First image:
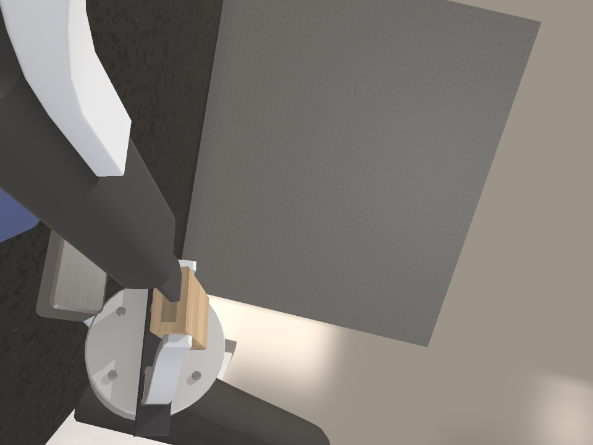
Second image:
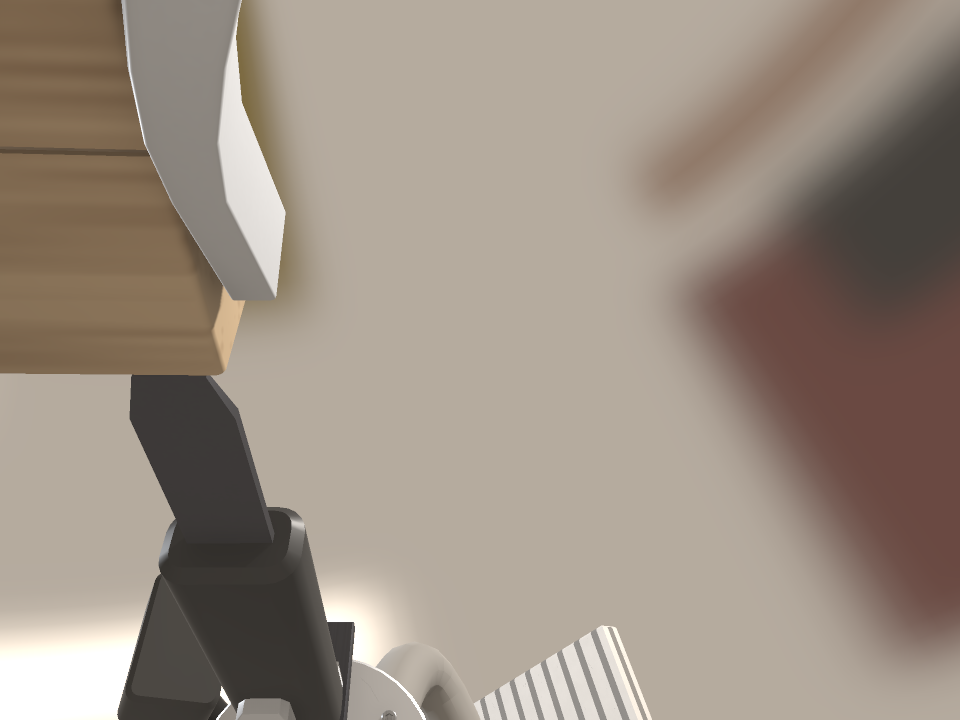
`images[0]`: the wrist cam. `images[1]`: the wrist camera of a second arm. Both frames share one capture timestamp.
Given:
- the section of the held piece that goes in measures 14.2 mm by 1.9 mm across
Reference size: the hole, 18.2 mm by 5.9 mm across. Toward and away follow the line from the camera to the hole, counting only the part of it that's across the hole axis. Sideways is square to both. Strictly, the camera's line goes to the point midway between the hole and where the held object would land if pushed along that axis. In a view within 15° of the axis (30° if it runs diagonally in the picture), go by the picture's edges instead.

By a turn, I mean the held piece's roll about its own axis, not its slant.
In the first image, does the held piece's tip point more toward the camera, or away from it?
away
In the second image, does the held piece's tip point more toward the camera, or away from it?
toward
